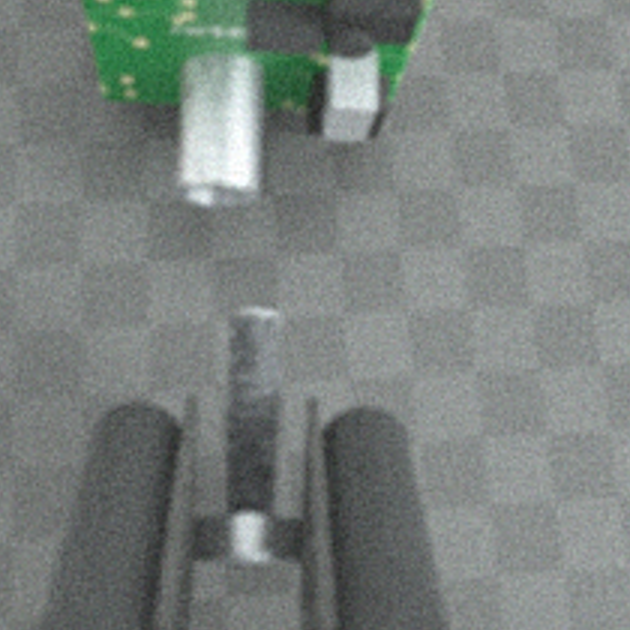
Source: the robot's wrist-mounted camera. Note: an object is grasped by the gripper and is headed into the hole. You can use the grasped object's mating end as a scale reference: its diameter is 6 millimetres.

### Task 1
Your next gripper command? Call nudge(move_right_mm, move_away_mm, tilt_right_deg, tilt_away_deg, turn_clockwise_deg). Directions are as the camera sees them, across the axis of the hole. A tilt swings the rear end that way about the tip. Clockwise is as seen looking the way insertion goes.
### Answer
nudge(-4.8, 5.2, 0, 3, 0)
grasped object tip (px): (256, 316)
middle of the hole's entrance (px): (217, 196)
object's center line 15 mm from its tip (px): (251, 458)
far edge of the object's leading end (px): (255, 322)
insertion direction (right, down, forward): [0.01, -0.95, 0.31]
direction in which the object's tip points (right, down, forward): [0.01, -0.93, 0.36]
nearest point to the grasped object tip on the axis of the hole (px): (211, 323)
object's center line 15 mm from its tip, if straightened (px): (251, 458)
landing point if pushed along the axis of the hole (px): (260, 184)
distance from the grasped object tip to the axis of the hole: 7.1 mm
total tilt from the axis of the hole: 3 degrees
